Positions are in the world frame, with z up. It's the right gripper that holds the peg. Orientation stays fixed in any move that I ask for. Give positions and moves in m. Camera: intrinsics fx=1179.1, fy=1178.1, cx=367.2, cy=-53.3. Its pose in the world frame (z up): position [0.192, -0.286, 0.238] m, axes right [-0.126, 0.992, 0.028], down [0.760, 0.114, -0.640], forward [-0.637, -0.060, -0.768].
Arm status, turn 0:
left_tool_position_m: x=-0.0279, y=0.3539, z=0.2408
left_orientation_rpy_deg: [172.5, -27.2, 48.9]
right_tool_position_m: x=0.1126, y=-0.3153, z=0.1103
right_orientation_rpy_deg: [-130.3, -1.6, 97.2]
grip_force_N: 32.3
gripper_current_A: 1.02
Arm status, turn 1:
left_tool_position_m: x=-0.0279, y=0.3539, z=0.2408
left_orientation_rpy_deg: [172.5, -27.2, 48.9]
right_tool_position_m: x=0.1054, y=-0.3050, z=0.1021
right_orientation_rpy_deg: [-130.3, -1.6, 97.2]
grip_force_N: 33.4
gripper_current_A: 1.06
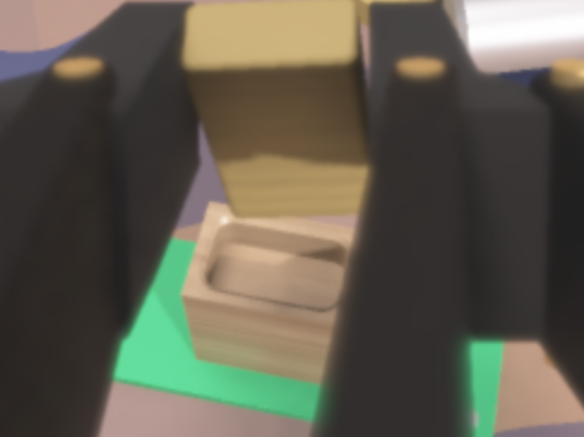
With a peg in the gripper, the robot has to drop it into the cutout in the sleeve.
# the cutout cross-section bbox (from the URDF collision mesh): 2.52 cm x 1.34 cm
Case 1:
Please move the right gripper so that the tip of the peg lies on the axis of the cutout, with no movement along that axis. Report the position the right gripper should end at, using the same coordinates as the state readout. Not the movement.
x=0.0982, y=-0.3121, z=0.1021

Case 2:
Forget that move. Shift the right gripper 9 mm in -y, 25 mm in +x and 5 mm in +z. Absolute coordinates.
x=0.1304, y=-0.3140, z=0.1071
